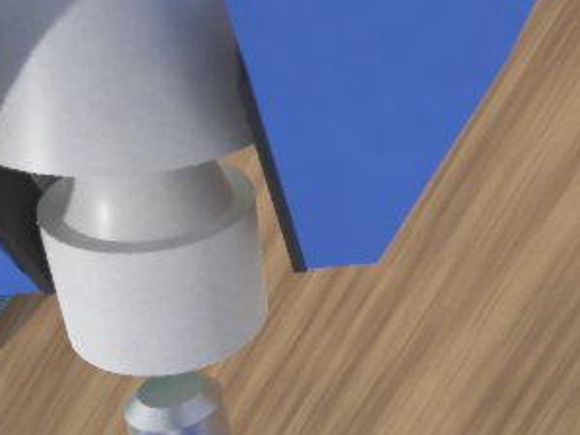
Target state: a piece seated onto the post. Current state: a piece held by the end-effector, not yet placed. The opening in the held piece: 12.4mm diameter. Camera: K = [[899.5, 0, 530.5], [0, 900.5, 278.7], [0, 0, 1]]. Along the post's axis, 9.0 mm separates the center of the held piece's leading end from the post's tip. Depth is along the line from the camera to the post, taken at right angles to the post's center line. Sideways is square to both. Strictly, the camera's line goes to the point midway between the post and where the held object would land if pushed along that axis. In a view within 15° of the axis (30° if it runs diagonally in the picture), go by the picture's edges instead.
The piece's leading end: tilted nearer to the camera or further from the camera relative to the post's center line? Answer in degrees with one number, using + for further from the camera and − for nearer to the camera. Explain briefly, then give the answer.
If it were straight, the piece would be seen about 59° from end-on
It's seen about 54° from end-on
Its tail end leans 59 - 54 = 5° nearer to the camera, so its leading end points further from the camera
Final answer: 5
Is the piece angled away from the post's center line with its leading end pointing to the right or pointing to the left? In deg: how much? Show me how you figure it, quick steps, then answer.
Leading end at (171, 316)
30 mm back along its center line: (128, 86)
If it were straight, that would be at (112, 79)
The difference has a component of 13.7 px to the right
At about 10.3 px/mm, that's 13.7 / 10.3 = 1.3 mm
Its tail end leans asin(1.3 / 30) = 2° that way, so its leading end points to the left
Final answer: Left, 2°
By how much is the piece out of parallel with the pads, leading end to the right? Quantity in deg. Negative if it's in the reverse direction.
-4
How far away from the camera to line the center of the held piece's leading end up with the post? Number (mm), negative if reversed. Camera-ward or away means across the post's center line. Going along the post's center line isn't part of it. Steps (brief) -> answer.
Leading end at (171, 316), post at (170, 388)
Gap along the axis ≈ 9.0 mm
Pushed straight on, it lands at (186, 375)
Its miss has a component of 8.5 px further from the camera
Scale that way ≈ 4.51 px/mm
Offset = 8.5 / 4.51 = 1.9 mm
Final answer: -1.9
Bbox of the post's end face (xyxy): [137, 369, 203, 408]
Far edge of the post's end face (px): (166, 370)
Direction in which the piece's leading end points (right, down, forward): [-0.08, 0.82, 0.57]
